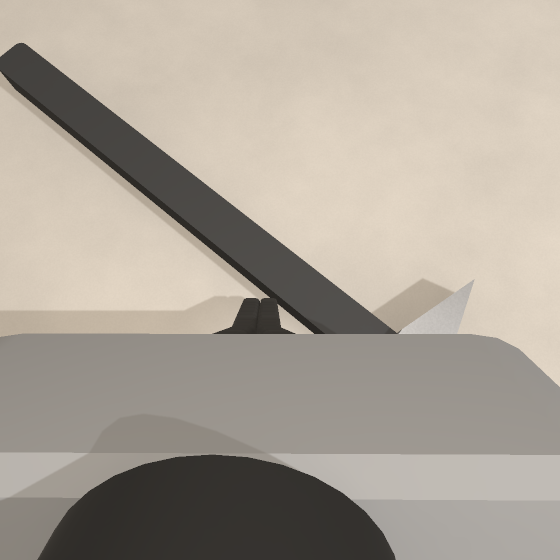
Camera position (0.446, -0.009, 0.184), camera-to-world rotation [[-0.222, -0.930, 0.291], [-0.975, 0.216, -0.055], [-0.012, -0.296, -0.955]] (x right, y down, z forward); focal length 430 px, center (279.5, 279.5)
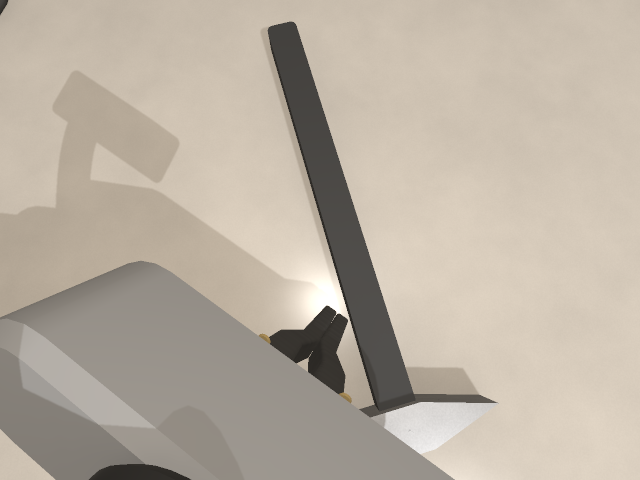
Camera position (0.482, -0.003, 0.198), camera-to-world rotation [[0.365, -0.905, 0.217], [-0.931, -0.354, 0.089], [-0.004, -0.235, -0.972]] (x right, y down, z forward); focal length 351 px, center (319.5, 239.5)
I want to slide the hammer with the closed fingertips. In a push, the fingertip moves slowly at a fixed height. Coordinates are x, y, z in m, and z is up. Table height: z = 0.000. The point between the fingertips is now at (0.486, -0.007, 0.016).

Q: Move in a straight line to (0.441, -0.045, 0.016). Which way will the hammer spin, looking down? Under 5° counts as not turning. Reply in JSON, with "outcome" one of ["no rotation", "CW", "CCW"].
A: {"outcome": "CCW"}

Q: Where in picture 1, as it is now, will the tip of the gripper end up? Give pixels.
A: (382, 406)

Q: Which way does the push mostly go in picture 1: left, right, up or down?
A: right

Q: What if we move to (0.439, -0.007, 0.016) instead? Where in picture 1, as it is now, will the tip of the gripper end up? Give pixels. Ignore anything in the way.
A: (286, 435)

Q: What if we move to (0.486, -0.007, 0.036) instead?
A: (257, 301)
